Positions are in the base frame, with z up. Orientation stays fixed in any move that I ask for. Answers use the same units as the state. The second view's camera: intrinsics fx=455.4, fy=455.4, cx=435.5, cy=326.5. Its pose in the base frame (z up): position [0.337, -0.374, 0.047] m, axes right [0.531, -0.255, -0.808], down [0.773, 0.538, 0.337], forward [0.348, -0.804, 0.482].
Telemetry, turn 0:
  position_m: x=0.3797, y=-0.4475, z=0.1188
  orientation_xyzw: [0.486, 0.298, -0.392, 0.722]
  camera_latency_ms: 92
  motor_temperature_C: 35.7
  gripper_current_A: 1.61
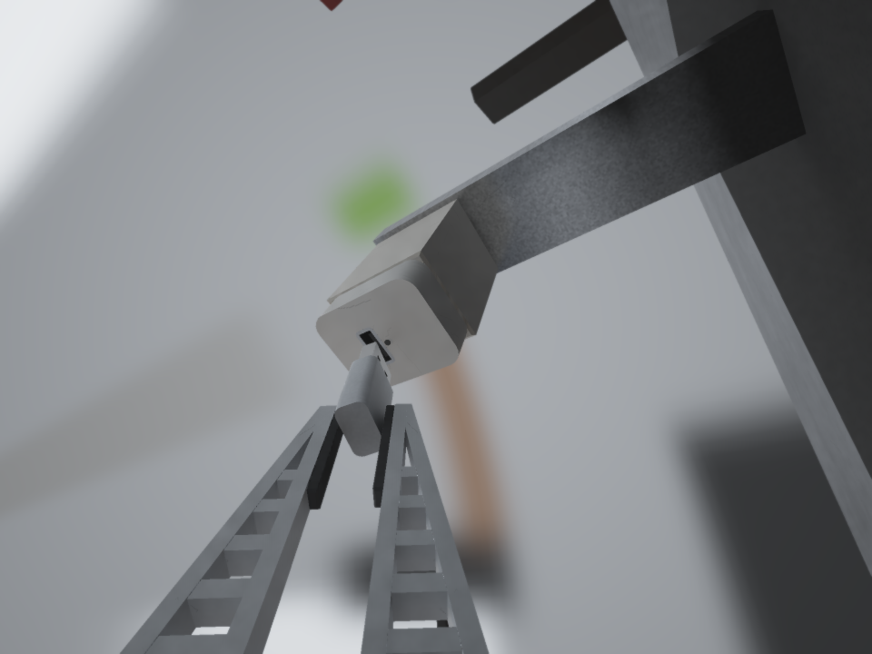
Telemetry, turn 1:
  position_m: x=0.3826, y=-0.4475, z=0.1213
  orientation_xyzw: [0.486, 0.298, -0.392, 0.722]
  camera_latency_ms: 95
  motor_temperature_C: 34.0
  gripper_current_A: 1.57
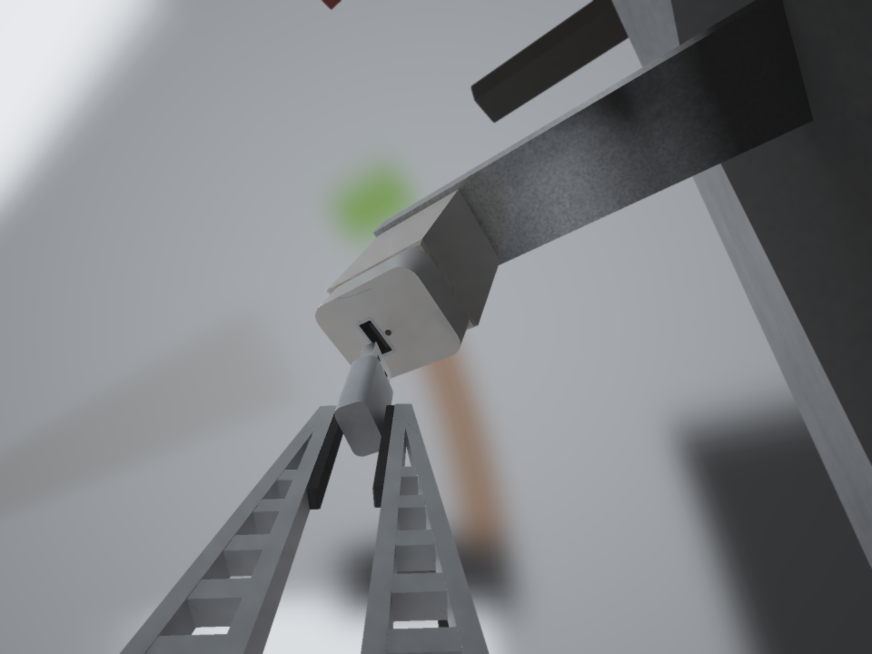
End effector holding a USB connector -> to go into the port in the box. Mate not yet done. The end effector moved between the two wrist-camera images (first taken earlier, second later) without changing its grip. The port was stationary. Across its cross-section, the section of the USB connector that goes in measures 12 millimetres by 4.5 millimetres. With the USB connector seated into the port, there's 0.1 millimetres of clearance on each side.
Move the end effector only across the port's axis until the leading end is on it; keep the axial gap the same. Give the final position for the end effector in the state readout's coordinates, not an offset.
x=0.3787, y=-0.4475, z=0.1228
